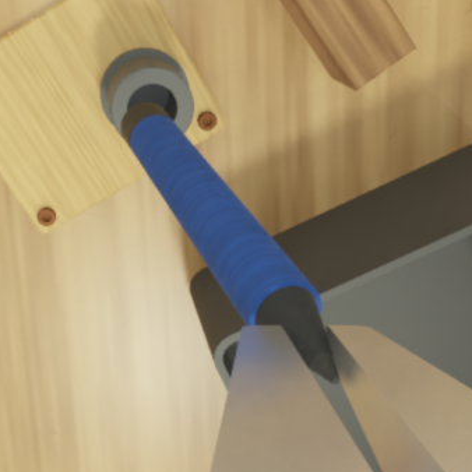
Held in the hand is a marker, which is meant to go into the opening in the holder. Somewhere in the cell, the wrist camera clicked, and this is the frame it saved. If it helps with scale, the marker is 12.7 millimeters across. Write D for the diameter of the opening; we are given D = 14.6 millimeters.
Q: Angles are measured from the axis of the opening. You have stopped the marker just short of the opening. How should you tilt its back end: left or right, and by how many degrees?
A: Left, 10°
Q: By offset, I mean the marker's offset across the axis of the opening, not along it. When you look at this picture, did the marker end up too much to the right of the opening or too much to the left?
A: left
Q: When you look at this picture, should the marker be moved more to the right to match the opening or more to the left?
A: right
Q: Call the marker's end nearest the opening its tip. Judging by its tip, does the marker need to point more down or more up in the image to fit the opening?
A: down
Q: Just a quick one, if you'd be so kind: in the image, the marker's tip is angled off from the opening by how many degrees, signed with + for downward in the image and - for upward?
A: -9°
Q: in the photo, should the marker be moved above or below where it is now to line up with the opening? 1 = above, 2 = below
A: 2
